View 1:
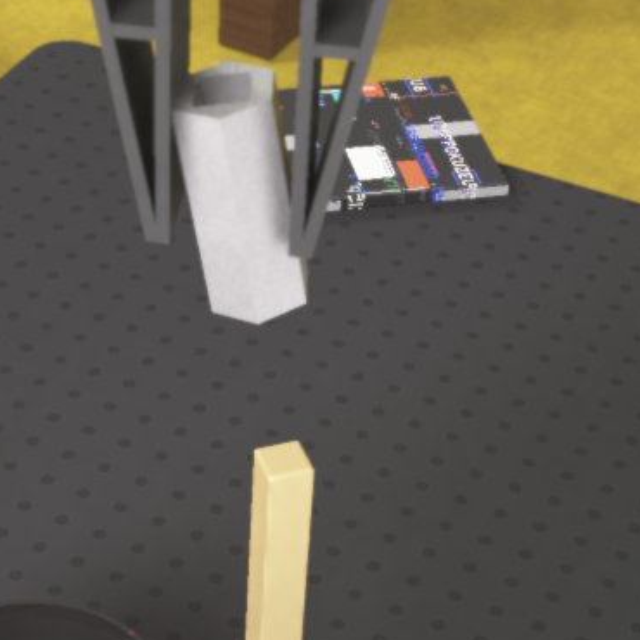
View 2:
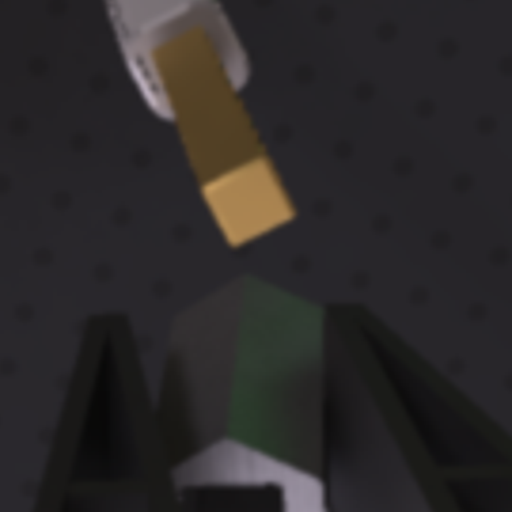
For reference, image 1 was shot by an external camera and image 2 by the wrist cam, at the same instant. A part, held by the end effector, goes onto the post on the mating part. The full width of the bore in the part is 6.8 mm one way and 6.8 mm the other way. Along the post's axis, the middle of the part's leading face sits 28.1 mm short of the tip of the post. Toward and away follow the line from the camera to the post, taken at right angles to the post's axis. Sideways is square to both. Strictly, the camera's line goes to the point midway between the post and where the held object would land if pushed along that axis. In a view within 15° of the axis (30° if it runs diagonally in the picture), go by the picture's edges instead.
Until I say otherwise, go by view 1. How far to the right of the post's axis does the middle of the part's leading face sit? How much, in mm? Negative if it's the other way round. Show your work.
Leading end at (260, 293), post at (284, 458)
Gap along the axis ≈ 28.1 mm
Pushed straight on, it lands at (252, 463)
Its miss has a component of 31.4 px to the left
Scale that way ≈ 7.64 px/mm
Offset = 31.4 / 7.64 = 4.1 mm
Final answer: -4.1

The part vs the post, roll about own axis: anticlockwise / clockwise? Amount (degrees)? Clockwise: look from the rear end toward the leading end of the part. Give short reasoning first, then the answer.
Across its leading end, its midline runs from (214, 297) to (307, 288)
Matched to the post, that would run from (216, 307) to (304, 278)
So it's rolled about 22° clockwise
Final answer: clockwise, 22°

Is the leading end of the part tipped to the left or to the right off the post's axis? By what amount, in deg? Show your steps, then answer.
Leading end at (260, 293)
20 mm back along its center line: (235, 154)
If it were straight, that would be at (267, 156)
The difference has a component of 32.3 px to the left
At about 8.64 px/mm, that's 32.3 / 8.64 = 3.7 mm
Its rear end leans asin(3.7 / 20) = 11° that way, so its leading end points to the right
Final answer: right, 11°

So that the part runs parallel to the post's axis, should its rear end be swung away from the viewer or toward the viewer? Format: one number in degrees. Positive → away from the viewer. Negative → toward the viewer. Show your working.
If it were straight, the part would be seen about 53° from end-on
It's seen about 55° from end-on
Its rear end leans 55 - 53 = 2° away from the viewer, so its leading end points toward the viewer
Final answer: -2

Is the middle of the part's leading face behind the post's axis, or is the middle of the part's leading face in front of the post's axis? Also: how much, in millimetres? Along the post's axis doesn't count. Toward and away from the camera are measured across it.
in front, 1.4 mm

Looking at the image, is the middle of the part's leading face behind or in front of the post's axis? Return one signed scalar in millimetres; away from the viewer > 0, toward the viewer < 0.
-1.4
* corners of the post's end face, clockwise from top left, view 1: (257, 449), (296, 440), (311, 467), (271, 476)
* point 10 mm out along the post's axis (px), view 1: (287, 400)
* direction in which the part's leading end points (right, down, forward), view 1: [0.14, 0.81, 0.58]
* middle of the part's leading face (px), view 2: (252, 351)
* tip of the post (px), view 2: (249, 203)
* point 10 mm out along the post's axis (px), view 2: (267, 243)
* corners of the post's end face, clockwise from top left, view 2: (208, 191), (264, 163), (291, 214), (235, 242)
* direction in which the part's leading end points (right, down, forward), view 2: [0.19, -0.33, 0.92]
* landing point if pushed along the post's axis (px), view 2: (205, 223)
